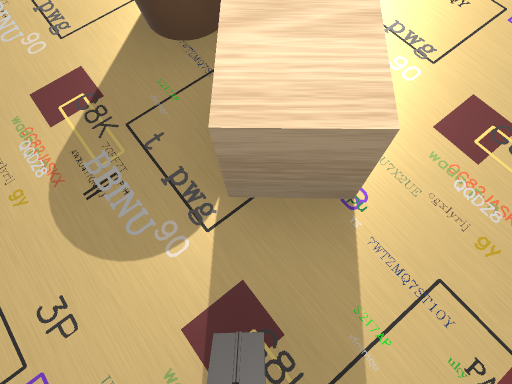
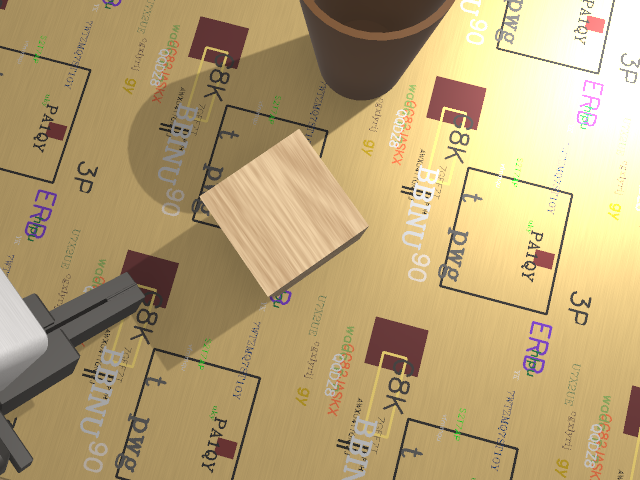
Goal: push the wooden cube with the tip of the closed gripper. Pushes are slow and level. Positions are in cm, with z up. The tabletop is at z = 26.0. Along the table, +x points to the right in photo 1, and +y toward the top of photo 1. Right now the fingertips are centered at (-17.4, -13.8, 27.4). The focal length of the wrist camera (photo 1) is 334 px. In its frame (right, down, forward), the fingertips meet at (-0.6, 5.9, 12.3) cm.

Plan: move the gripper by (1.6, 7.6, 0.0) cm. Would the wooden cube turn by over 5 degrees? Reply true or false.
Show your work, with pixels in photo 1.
The push goes from (240, 352) to (279, 167).
In photo 1, it goes mostly up.
The center of mass is at (294, 107). Projected to the push's height, it's at (292, 128).
The push's line passes through the center of mass.
Pushing up, through the center of mass, slides it with almost no turn.
Answer: false
